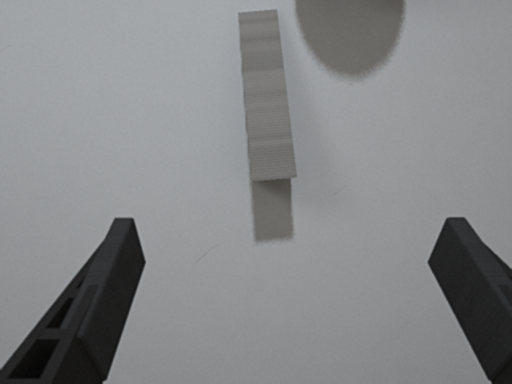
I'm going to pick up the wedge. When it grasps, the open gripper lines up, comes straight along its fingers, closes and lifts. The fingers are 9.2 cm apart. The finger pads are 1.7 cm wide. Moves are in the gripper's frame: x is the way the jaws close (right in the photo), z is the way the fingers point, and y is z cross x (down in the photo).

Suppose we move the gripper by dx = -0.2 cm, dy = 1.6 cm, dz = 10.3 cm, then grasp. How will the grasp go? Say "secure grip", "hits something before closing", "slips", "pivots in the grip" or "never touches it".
slips

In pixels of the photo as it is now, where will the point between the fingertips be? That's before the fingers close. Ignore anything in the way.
[270, 133]
